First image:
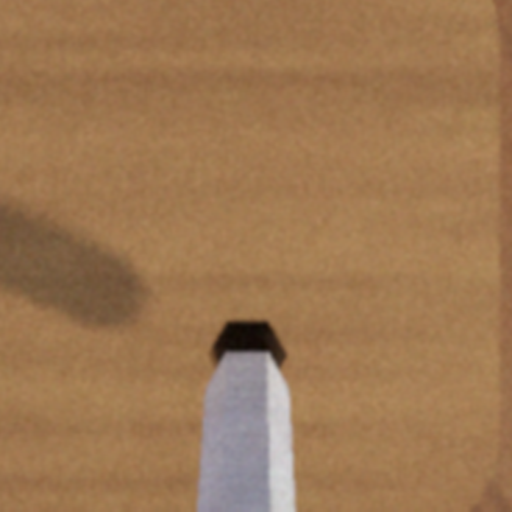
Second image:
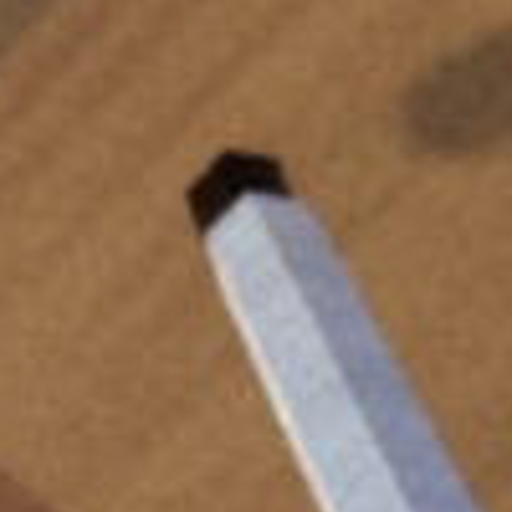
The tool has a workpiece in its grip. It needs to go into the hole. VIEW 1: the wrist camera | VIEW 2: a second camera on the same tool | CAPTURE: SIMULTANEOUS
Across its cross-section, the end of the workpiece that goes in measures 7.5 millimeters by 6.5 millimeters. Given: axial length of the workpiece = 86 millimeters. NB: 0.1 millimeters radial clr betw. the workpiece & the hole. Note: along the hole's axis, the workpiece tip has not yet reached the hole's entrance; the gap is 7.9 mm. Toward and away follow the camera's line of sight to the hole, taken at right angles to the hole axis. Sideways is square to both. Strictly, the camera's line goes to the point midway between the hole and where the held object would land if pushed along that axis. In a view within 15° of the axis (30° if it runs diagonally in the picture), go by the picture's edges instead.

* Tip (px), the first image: [247, 387]
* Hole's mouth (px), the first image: [247, 355]
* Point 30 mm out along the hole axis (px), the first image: [248, 492]
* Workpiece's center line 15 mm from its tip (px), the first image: [246, 456]
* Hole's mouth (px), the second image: [242, 201]
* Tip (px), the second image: [264, 244]
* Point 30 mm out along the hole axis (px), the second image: [332, 386]
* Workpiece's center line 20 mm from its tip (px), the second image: [326, 368]
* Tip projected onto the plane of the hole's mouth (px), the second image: [242, 200]
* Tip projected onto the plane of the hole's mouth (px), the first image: [246, 355]
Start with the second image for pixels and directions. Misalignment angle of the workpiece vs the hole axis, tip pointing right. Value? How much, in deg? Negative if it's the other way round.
0
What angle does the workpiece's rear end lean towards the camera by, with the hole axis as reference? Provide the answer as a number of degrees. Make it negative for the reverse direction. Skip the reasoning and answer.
0
